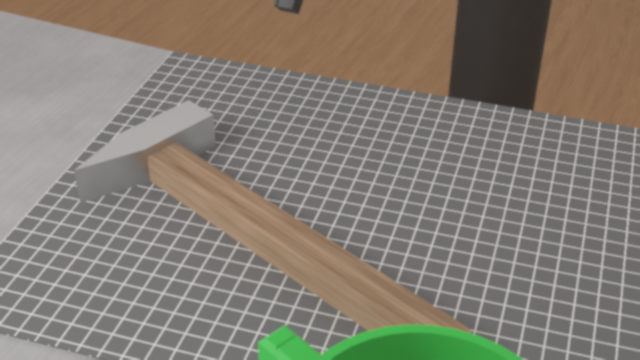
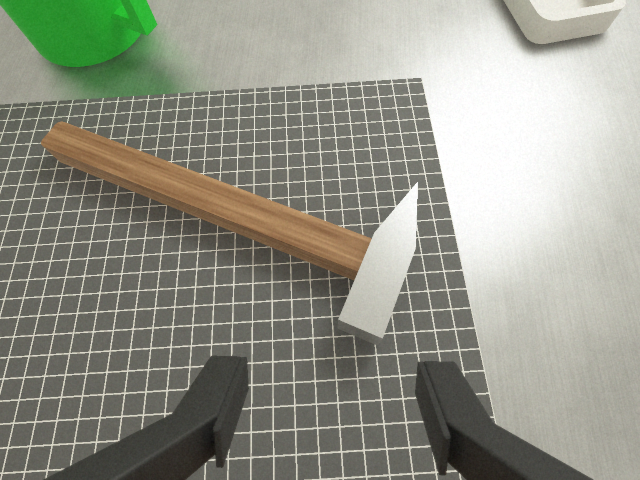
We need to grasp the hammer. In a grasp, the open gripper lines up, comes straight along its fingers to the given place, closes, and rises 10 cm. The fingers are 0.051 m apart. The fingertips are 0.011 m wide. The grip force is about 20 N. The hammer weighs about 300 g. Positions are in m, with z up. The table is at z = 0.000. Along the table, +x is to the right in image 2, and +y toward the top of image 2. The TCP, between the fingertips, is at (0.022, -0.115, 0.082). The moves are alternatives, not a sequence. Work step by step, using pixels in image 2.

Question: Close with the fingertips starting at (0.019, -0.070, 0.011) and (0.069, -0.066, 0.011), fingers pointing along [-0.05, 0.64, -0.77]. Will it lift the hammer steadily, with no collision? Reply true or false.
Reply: Open fingertips: (324, 295) and (422, 286)
Their height above the table: 0.011 m
Way in: clear.
The fingers overlap it by 0.020 m from their tips.
Width at the pads: 0.034 m
Once gripped, the pads press on it head-on.
Weight: about 300 g
Center of mass: (355, 260)
The pads can hold that.
Answer: true

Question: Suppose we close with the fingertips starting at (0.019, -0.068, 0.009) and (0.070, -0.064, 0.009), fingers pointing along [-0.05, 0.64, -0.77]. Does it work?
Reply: Open fingertips: (325, 291) and (422, 282)
Their height above the table: 0.009 m
Way in: clear.
The fingers overlap it by 0.022 m from their tips.
Width at the pads: 0.035 m
Once gripped, the pads press on it head-on.
Weight: about 300 g
Center of mass: (355, 260)
The pads can hold that.
Answer: Yes.
